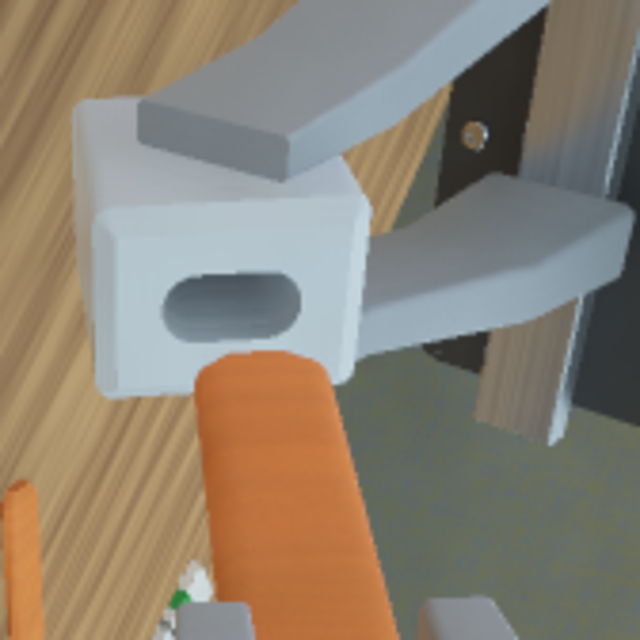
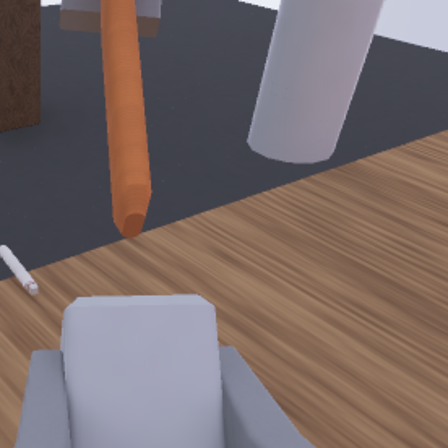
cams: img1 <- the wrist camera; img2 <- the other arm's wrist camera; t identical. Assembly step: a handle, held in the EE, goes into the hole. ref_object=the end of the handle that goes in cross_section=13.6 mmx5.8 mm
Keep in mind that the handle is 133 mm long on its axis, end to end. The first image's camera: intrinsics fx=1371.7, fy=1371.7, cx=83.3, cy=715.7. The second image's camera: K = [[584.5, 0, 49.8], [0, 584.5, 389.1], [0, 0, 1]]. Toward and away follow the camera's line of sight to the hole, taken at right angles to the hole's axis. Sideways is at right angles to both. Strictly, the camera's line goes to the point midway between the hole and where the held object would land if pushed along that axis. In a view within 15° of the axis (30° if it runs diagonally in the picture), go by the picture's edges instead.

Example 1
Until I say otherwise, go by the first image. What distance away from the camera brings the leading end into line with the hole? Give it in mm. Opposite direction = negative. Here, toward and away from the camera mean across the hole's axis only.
1.8
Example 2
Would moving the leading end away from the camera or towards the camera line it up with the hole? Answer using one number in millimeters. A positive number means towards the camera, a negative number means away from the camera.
-1.8
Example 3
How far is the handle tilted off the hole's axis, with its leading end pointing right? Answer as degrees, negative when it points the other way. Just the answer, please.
4
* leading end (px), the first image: [258, 366]
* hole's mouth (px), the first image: [231, 307]
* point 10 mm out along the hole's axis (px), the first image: [245, 348]
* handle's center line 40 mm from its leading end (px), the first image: [301, 602]
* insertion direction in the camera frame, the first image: [-0.07, -0.66, 0.75]
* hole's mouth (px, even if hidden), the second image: [127, 322]
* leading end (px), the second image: [133, 226]
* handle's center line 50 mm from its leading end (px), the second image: [116, 7]
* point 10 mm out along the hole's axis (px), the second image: [124, 268]
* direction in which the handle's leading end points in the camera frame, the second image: [0.03, 0.96, -0.27]
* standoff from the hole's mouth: 18.1 mm
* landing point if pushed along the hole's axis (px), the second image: [138, 322]
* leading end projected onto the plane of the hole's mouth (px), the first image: [231, 291]
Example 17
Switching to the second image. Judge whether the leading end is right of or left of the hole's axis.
right
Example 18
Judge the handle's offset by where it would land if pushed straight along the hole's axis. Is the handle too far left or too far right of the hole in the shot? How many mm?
Right, 1.9 mm
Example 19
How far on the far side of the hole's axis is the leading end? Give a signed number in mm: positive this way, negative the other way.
0.4
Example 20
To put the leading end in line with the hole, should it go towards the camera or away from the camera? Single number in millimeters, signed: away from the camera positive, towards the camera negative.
-0.4
